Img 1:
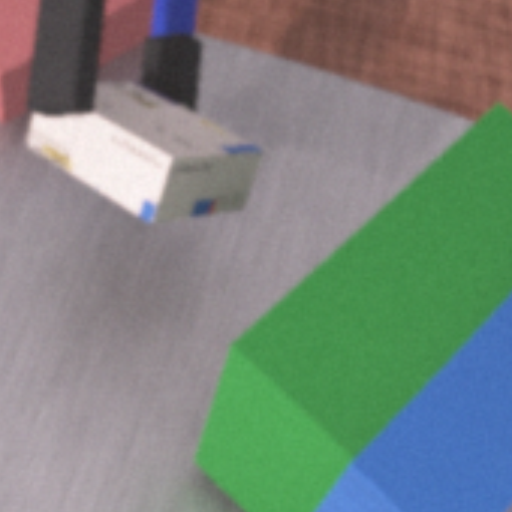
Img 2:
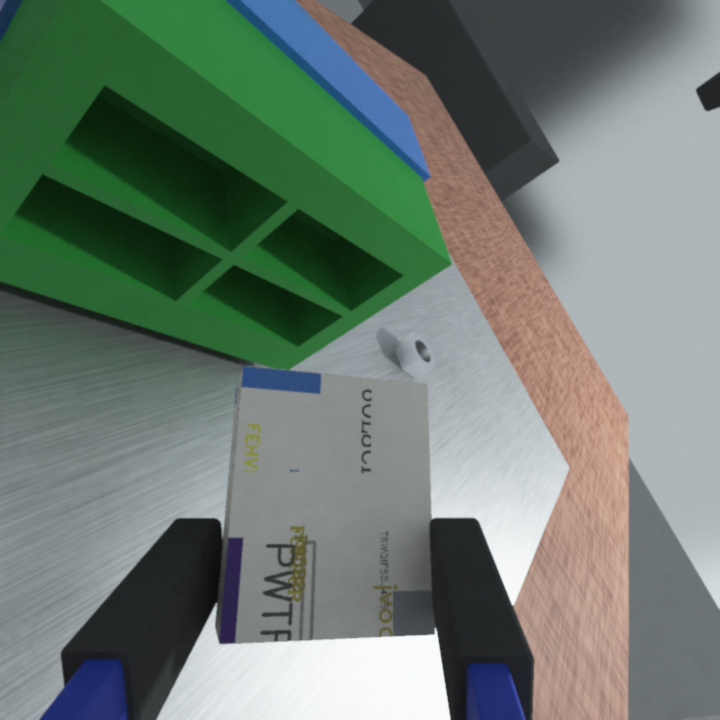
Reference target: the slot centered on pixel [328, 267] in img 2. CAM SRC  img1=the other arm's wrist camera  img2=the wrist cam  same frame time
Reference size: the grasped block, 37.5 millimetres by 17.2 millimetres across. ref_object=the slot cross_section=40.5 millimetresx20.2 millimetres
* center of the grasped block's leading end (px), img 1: [210, 185]
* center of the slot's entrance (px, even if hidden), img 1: [298, 312]
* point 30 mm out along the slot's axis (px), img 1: [206, 232]
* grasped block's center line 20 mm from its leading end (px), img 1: [153, 152]
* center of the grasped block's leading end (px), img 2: [329, 386]
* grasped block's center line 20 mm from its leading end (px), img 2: [326, 482]
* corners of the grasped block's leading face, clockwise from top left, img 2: [243, 365], [427, 383], [397, 402], [236, 388]
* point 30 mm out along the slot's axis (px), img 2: [349, 366]
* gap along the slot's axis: 38.4 mm
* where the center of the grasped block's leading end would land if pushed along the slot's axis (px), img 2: [304, 249]
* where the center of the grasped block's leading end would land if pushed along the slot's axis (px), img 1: [326, 285]

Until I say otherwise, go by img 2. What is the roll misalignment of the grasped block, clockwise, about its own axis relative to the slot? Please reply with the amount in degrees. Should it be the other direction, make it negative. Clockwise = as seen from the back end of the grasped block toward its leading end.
-33

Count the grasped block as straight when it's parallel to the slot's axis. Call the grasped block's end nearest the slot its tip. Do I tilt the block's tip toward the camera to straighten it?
No.

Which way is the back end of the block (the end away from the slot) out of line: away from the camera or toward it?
Away from the camera

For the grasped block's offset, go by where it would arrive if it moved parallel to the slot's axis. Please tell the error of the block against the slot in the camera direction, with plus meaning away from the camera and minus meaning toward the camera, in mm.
-8.6 mm

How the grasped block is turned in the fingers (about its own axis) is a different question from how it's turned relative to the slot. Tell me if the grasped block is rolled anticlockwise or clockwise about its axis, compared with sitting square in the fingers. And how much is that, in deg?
20° clockwise

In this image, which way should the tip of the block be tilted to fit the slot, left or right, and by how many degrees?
Left, 12 degrees
